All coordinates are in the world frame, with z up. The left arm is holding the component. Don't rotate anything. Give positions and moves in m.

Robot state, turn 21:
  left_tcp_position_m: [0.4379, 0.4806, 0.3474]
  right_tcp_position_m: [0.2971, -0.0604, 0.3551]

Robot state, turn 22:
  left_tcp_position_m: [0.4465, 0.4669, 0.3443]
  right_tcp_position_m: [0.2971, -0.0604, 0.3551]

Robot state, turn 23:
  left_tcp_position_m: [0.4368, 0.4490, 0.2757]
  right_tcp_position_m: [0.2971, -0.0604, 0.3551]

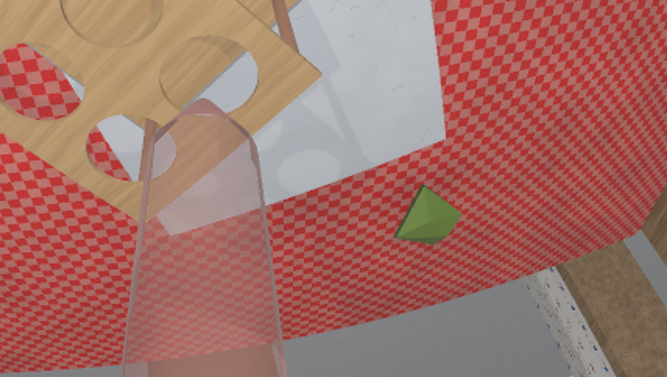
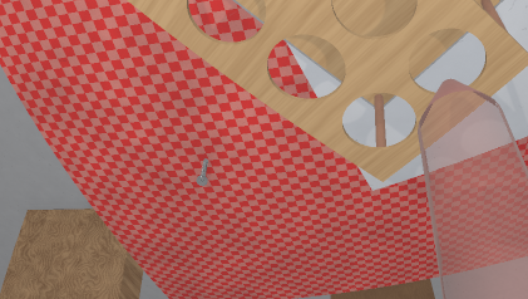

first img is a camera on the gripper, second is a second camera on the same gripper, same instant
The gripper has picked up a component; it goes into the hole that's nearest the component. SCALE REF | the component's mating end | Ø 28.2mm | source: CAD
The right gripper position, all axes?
[0.2971, -0.0604, 0.3551]
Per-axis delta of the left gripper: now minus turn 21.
[-0.0011, -0.0316, -0.0717]
